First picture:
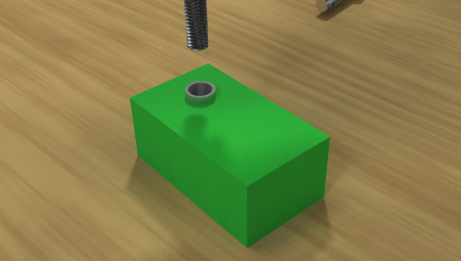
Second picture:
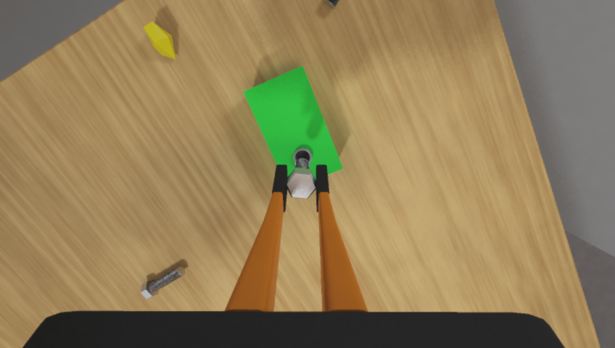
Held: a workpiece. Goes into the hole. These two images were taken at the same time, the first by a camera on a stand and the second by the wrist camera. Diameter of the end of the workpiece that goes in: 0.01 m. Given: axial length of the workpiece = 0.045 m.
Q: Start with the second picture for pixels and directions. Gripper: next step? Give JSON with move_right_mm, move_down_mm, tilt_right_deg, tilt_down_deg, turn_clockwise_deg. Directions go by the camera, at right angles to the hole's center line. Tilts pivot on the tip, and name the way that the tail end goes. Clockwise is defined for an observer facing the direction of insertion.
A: {"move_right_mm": 0.0, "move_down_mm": -0.1, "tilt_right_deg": 0, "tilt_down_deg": -1, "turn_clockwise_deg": 0}
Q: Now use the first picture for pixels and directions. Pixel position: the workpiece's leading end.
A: x=198, y=46
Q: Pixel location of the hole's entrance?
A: x=200, y=89
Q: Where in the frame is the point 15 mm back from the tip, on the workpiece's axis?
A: x=196, y=15
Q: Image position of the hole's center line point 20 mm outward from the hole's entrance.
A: x=198, y=51
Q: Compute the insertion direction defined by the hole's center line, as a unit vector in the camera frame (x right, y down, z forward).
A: [0.02, 0.80, 0.59]
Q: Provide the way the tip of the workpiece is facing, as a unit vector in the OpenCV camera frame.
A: [0.03, 0.81, 0.59]
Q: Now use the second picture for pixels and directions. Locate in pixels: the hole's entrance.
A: x=302, y=157
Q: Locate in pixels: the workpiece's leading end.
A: x=302, y=164
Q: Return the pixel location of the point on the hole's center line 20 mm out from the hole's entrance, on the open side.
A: x=302, y=163
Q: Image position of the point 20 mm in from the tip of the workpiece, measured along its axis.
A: x=301, y=173
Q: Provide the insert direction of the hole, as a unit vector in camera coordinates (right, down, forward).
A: [0.00, -0.28, 0.96]
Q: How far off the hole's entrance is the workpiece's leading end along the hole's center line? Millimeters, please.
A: 22.6 mm
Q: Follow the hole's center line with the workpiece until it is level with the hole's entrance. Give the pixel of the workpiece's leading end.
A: x=302, y=157
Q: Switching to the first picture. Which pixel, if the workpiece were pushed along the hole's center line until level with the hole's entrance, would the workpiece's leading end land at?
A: x=200, y=89
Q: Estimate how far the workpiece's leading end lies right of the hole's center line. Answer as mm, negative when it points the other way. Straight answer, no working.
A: 0.0
